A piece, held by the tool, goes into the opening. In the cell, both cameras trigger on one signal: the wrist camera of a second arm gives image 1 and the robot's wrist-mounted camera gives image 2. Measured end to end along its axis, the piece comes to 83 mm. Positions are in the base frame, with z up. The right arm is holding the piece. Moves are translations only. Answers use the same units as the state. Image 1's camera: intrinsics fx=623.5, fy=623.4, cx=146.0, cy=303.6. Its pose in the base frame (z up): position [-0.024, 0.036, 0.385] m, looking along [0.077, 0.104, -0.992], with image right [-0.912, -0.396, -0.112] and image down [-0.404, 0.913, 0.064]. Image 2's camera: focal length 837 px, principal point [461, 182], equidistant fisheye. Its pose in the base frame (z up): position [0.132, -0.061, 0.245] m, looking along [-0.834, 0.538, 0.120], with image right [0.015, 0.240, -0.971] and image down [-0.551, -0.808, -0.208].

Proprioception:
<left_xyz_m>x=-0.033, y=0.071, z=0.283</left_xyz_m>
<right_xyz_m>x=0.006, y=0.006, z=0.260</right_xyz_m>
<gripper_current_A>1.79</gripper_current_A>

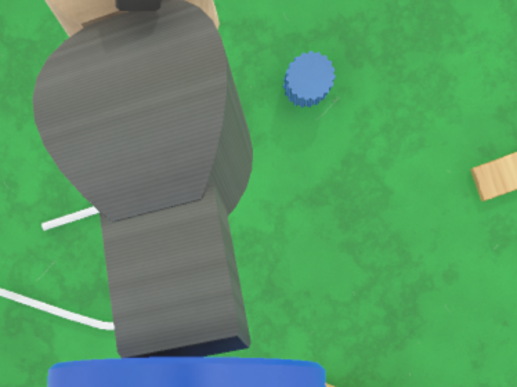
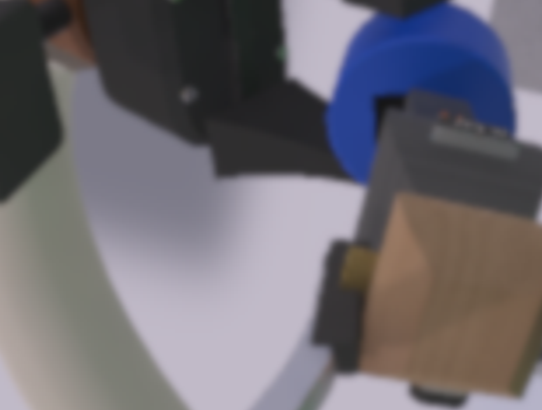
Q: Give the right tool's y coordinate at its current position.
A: 0.006
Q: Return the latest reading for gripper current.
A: 1.79 A
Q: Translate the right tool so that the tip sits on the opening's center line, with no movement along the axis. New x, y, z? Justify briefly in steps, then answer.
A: Now at x=0.006, y=0.006, z=0.260
Move by x=-0.001, y=-0.002, z=0.005
x: 0.006 - 0.001 = 0.005
y: 0.006 - 0.002 = 0.004
z: 0.260 + 0.005 = 0.265
=> x=0.005, y=0.004, z=0.265
